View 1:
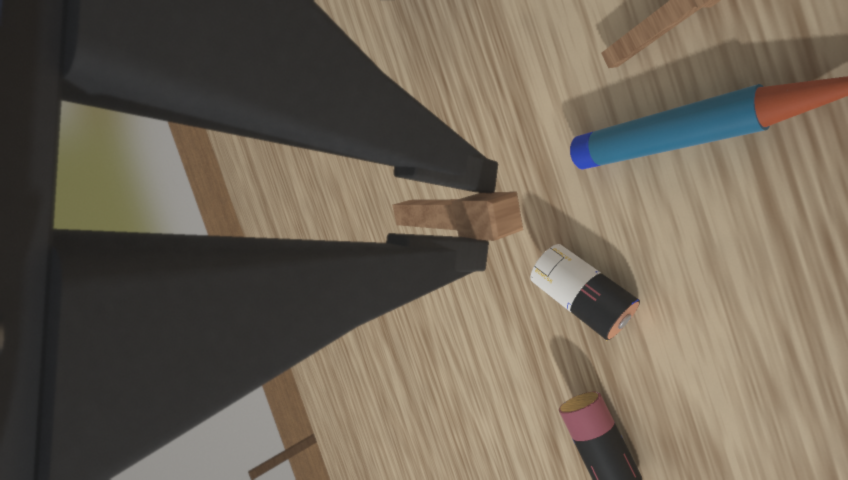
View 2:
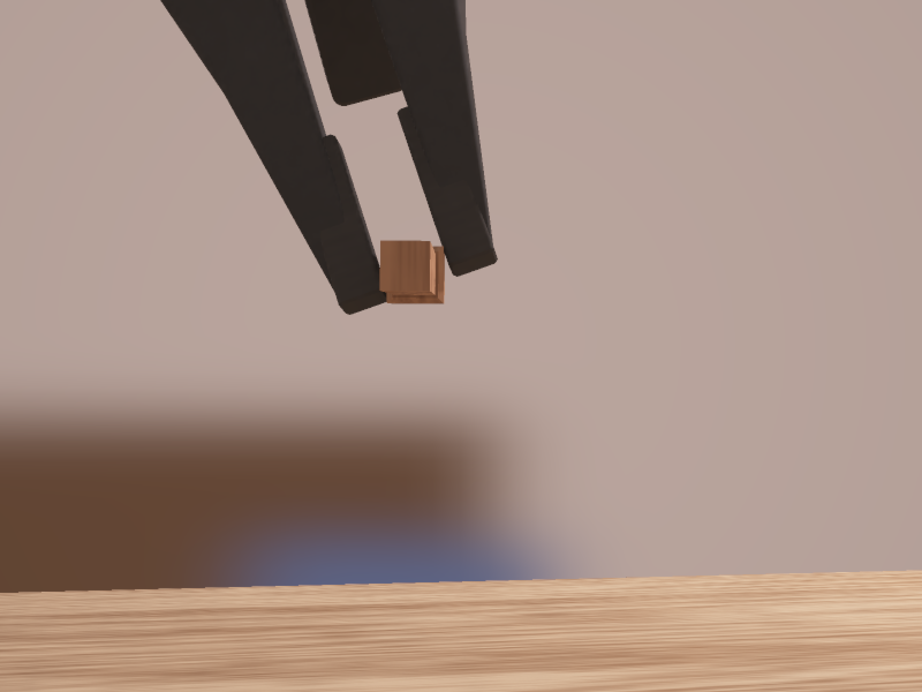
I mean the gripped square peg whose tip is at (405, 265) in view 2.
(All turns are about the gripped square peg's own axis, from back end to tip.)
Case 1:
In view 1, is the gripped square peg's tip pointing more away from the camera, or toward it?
away
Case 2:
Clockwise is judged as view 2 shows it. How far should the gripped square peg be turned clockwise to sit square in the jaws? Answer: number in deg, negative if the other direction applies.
-20
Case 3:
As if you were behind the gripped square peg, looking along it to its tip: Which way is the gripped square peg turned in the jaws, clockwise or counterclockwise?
counterclockwise
